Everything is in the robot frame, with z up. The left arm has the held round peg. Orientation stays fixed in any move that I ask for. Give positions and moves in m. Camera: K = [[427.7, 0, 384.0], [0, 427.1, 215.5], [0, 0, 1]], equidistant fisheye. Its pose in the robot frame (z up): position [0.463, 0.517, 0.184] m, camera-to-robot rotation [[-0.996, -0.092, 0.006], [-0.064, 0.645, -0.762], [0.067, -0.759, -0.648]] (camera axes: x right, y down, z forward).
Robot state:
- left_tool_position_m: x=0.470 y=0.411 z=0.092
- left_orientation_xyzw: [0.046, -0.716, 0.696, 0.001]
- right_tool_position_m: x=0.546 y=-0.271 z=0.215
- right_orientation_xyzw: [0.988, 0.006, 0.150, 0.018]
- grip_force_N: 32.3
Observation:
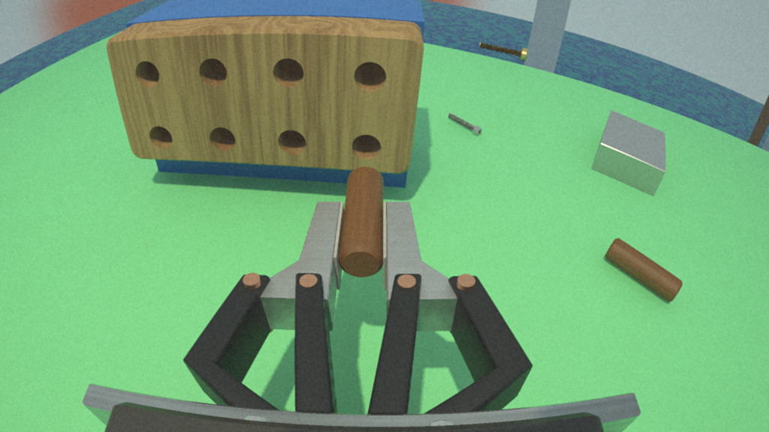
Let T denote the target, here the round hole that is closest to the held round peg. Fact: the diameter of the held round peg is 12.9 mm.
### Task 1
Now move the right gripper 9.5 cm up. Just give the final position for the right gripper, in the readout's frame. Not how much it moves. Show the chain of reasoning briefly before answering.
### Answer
Now at x=0.546 y=-0.271 z=0.215
Move by x=0.000 y=0.000 z=0.095
x: 0.546 + 0.000 = 0.546
y: -0.271 + 0.000 = -0.271
z: 0.215 + 0.095 = 0.310
Answer: x=0.546 y=-0.271 z=0.310
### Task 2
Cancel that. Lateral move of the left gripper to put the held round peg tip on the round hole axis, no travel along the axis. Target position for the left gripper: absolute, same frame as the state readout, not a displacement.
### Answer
x=0.472 y=0.411 z=0.081
